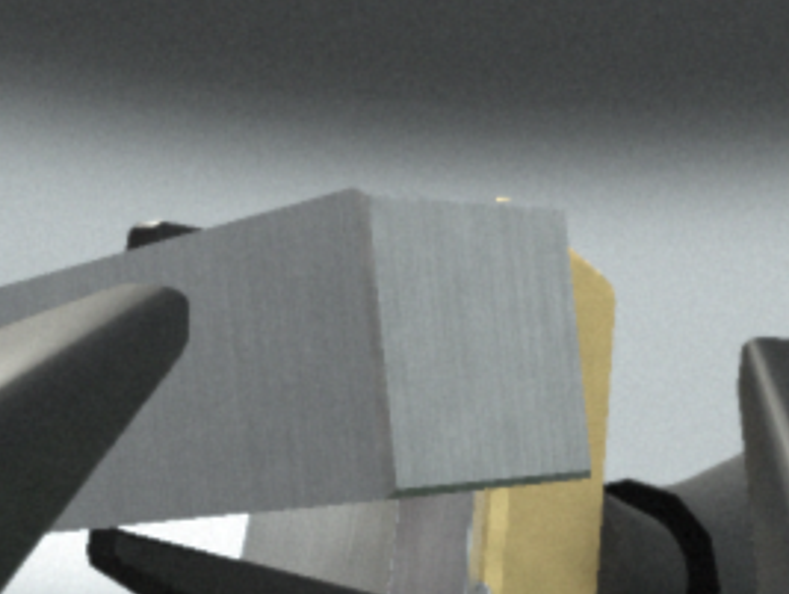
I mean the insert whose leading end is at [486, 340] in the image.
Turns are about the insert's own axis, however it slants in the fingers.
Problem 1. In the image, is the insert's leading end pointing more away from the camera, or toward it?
Toward
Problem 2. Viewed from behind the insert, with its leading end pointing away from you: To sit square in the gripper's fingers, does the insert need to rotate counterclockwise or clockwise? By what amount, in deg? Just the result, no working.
Counterclockwise, 14°
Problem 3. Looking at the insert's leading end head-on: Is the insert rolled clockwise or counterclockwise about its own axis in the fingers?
Counterclockwise
